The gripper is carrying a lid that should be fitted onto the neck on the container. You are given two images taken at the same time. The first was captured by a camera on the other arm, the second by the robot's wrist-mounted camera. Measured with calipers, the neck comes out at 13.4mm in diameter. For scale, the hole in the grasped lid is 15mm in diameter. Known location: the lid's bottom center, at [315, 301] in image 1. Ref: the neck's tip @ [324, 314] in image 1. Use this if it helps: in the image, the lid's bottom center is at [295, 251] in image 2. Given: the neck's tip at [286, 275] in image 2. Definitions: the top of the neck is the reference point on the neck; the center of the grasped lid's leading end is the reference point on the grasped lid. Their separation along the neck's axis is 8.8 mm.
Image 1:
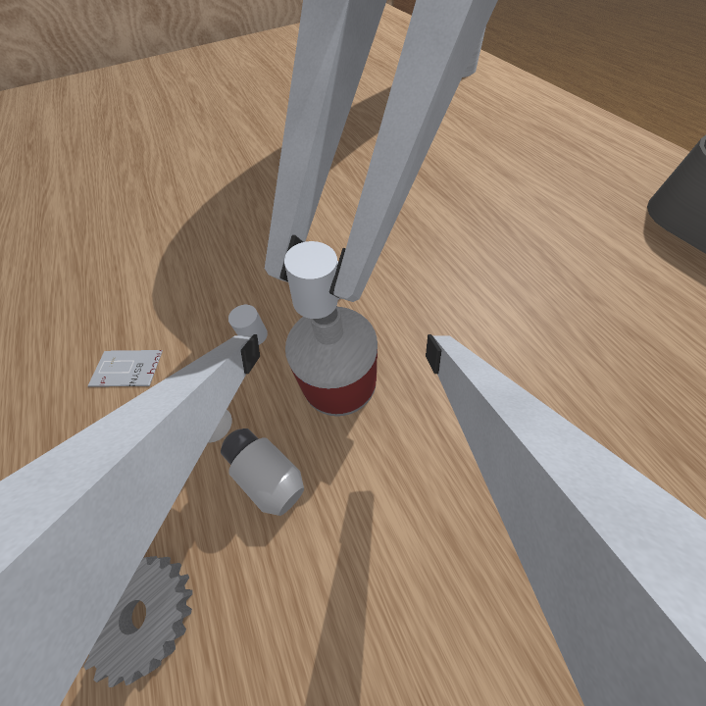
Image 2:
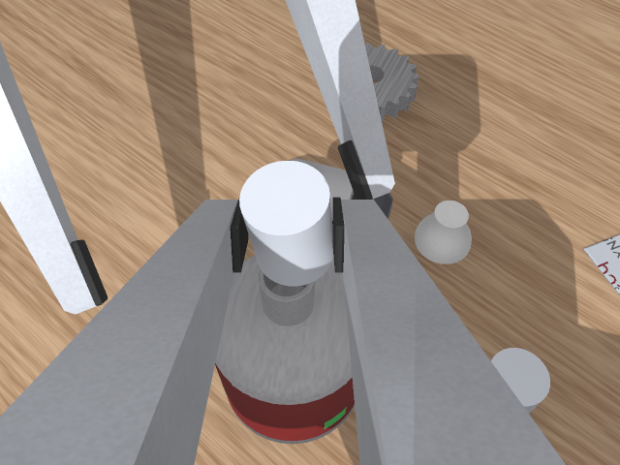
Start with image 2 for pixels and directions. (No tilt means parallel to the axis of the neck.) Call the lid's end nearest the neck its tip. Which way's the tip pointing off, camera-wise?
Away from the camera.
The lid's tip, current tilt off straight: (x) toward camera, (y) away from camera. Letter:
y
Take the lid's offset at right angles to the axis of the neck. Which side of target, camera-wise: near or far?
Far.
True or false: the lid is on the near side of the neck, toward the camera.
False
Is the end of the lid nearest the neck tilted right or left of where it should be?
right
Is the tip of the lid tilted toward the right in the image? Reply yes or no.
yes
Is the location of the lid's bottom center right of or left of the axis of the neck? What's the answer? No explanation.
Right
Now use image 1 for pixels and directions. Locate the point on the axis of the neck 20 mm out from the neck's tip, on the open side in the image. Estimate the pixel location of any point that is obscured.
[317, 280]
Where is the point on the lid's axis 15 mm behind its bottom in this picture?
[312, 273]
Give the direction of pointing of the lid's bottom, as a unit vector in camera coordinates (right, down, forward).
[-0.04, 0.50, 0.87]
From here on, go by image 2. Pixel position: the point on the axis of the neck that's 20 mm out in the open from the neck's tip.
[283, 228]
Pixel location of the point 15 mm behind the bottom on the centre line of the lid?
[288, 215]
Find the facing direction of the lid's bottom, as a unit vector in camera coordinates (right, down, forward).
[0.08, 0.52, 0.85]
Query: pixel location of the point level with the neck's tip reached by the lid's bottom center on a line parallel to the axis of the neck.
[296, 271]
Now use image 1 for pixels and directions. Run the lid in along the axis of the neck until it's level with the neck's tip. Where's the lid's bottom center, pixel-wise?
[318, 314]
